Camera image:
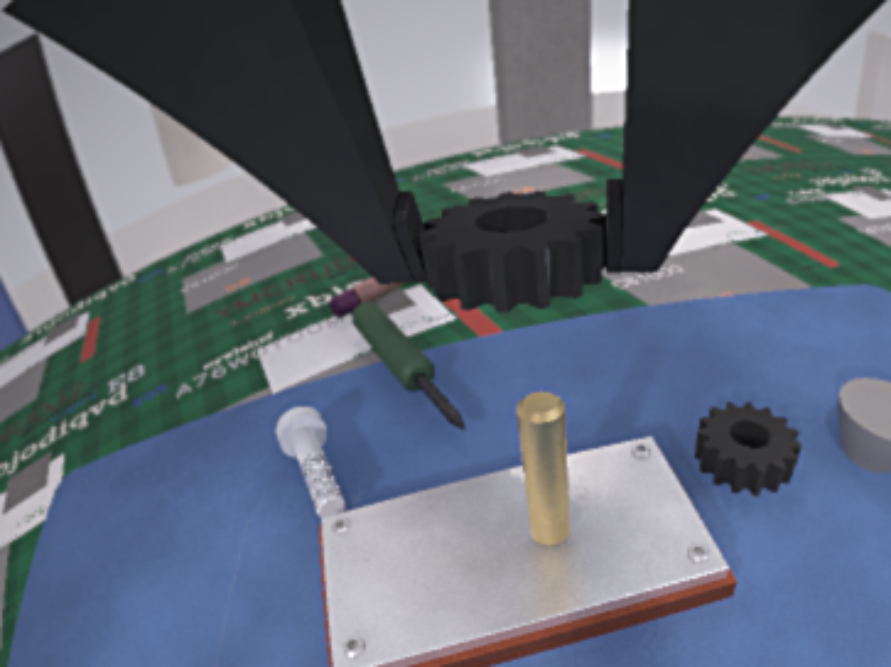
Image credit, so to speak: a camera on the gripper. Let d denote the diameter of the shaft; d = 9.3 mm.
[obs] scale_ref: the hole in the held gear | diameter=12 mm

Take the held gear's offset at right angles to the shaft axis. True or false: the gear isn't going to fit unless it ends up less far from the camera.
True
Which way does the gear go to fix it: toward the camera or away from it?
Toward the camera, 3.3 mm.
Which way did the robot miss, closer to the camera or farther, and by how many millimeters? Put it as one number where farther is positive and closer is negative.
+3.3 mm
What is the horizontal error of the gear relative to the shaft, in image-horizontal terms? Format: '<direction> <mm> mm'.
left 2.3 mm
